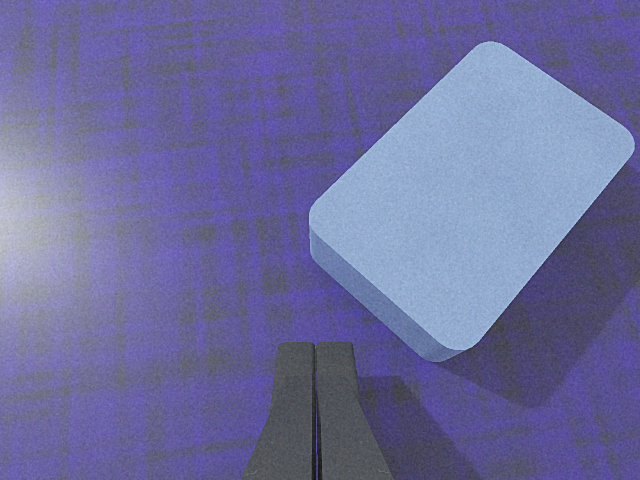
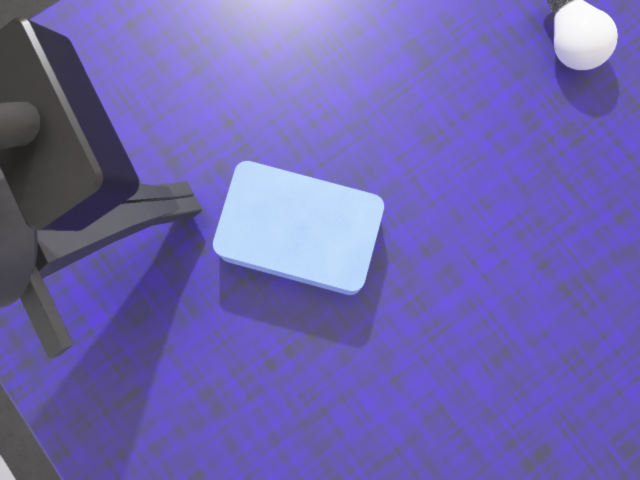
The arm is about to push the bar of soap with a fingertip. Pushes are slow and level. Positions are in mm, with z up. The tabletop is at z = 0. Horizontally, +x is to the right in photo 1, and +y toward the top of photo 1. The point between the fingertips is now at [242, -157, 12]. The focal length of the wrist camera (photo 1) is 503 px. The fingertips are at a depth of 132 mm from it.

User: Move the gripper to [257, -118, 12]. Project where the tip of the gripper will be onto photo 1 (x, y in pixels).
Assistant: [368, 222]

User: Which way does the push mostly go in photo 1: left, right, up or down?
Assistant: up

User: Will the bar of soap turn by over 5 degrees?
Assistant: Yes.

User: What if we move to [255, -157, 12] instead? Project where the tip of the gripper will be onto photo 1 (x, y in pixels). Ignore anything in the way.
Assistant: [364, 358]

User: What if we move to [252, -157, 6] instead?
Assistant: [353, 360]
